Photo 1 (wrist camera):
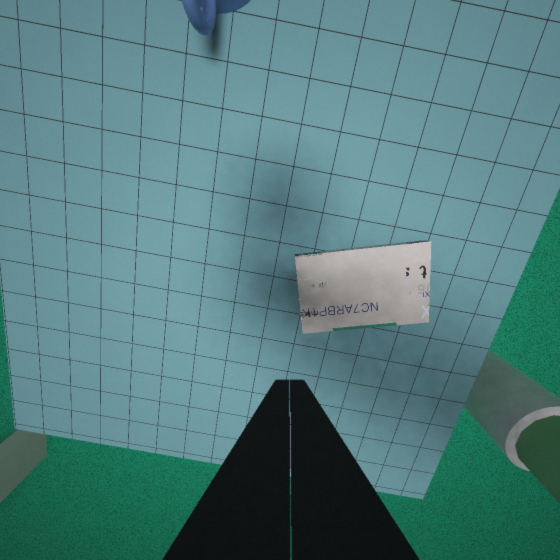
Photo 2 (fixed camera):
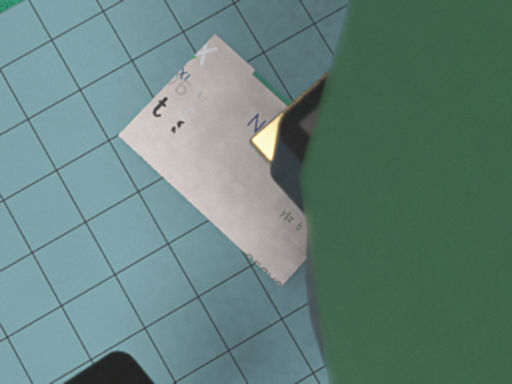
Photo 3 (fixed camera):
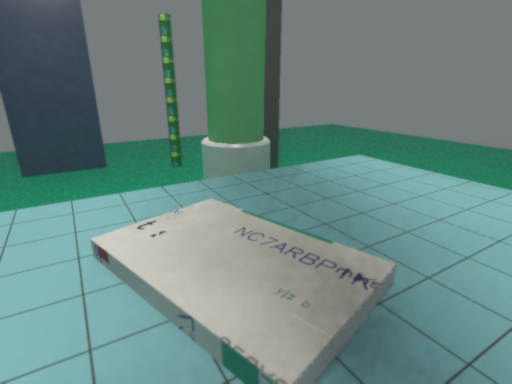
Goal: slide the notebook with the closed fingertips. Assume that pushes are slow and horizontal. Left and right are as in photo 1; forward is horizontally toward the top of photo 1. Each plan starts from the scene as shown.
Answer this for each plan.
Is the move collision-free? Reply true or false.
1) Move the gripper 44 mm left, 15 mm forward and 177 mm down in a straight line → false
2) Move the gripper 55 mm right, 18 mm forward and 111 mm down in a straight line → true
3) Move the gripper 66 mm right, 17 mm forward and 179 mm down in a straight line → false
